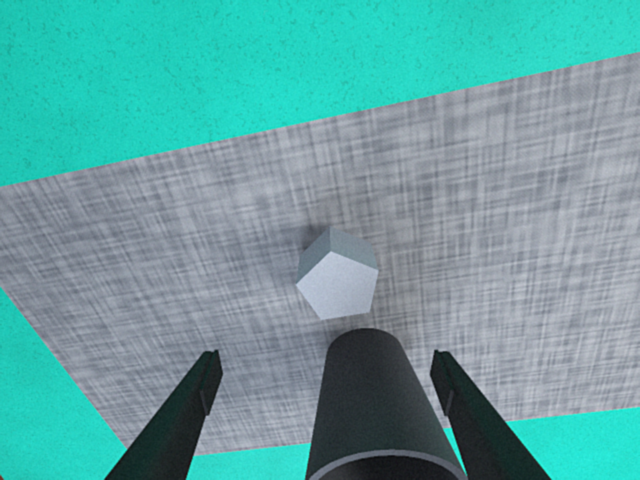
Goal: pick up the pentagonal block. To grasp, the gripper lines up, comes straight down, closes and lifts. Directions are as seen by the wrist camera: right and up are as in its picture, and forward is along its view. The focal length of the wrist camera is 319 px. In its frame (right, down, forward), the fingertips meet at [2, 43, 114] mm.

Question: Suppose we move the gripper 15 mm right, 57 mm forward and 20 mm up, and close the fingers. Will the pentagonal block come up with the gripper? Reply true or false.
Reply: true

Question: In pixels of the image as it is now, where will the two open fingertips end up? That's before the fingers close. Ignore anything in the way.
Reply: [281, 283] and [422, 282]

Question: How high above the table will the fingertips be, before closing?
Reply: 11 mm
